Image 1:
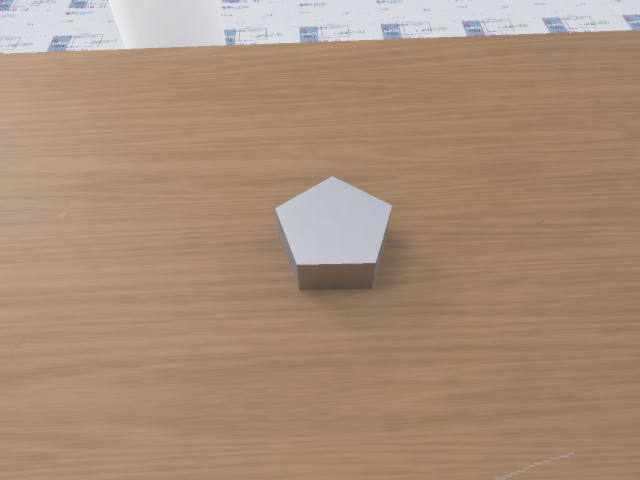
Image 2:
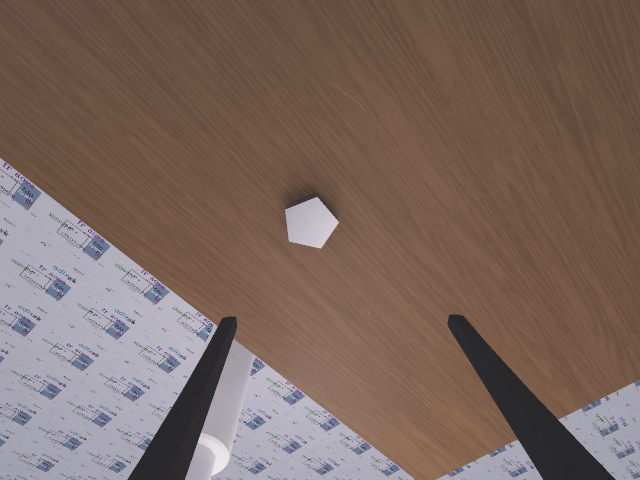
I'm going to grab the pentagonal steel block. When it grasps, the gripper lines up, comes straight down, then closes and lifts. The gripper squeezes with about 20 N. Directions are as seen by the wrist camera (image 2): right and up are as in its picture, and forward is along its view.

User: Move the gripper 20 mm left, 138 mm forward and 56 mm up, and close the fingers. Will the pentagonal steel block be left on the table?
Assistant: No

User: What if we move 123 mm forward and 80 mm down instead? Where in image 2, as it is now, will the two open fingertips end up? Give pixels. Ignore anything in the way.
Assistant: [281, 377] and [379, 375]

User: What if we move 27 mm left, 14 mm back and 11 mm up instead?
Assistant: [138, 298] and [384, 296]
